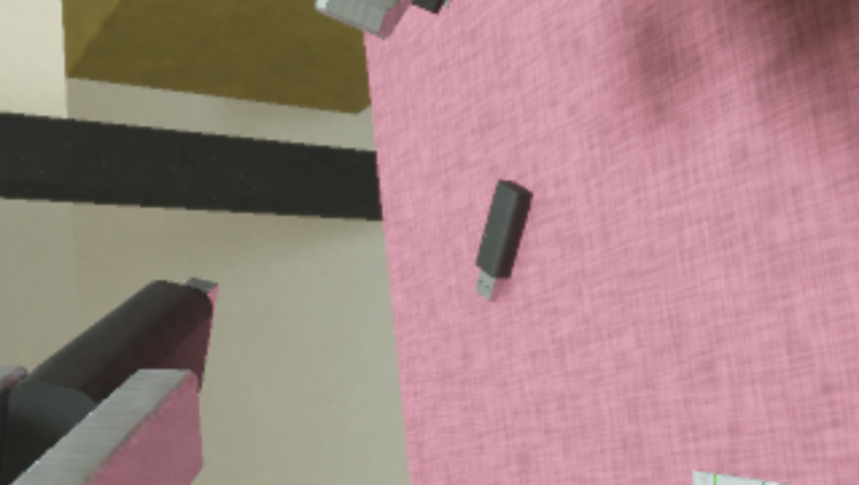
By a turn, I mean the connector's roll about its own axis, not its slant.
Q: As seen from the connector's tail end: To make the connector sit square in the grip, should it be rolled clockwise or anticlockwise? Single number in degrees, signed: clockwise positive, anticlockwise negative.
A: -12

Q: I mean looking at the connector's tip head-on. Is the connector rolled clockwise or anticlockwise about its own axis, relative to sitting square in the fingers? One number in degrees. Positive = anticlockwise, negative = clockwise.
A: 12

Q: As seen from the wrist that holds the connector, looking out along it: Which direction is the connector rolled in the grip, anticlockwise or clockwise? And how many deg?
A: Clockwise, 12°
